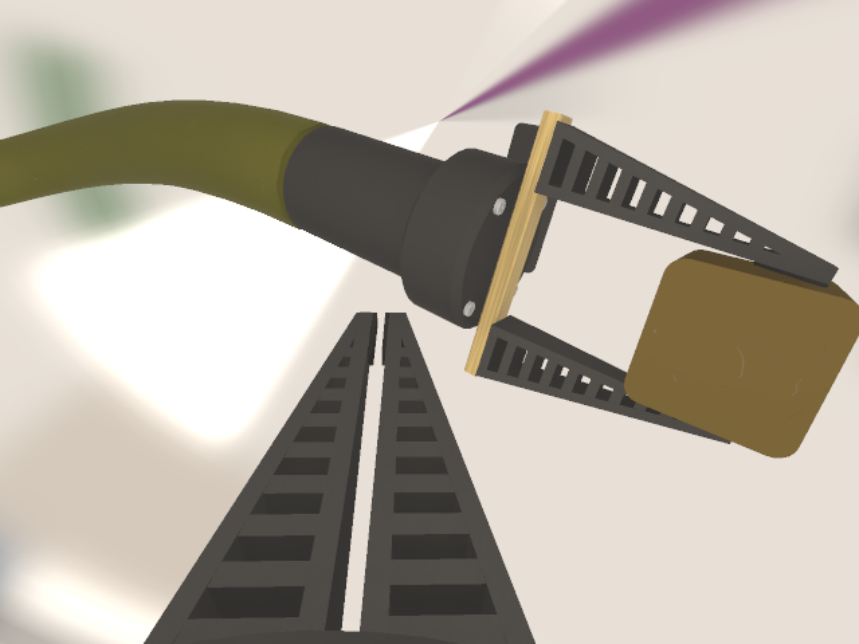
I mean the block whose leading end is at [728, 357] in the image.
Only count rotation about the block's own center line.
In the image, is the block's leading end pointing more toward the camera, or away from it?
Toward
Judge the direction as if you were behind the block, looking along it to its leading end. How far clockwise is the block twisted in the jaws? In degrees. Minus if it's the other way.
5
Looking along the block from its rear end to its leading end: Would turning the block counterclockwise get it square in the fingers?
Yes
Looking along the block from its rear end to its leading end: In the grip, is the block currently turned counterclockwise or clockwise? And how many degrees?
Clockwise, 5°
